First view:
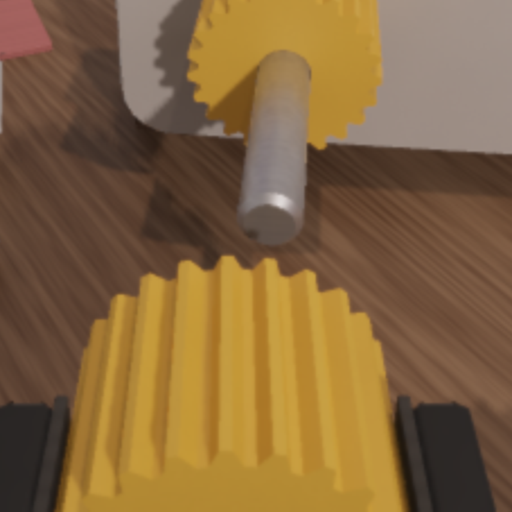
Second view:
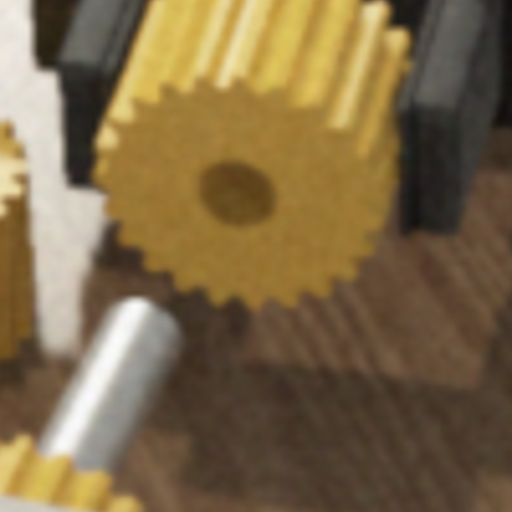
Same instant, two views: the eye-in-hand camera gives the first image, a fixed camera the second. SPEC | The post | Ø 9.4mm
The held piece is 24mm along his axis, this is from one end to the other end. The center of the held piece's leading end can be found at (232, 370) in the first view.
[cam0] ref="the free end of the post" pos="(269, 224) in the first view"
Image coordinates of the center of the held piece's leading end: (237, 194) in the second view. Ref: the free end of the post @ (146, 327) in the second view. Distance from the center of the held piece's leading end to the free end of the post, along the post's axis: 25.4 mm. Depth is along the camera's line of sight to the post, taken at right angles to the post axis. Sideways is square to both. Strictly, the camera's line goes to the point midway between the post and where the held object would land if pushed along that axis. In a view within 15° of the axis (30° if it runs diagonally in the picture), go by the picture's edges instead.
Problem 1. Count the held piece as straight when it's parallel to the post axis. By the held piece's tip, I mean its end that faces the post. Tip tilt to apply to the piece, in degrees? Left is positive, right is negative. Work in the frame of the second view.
+5.4°
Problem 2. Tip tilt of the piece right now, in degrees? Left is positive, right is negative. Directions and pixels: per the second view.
-5.4°
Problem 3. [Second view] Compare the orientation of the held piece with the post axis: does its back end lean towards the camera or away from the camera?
away
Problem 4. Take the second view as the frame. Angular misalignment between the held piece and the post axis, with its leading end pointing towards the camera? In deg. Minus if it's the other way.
+2.1
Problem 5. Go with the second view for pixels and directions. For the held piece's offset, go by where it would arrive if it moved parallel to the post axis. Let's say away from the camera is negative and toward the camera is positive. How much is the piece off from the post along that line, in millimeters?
+1.2 mm
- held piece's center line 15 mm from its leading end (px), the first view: (232, 491)
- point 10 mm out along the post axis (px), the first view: (264, 276)
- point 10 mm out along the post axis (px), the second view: (174, 273)
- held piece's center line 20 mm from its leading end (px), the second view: (273, 89)
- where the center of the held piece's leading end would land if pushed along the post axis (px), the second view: (167, 331)
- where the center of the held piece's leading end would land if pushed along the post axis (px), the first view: (250, 222)
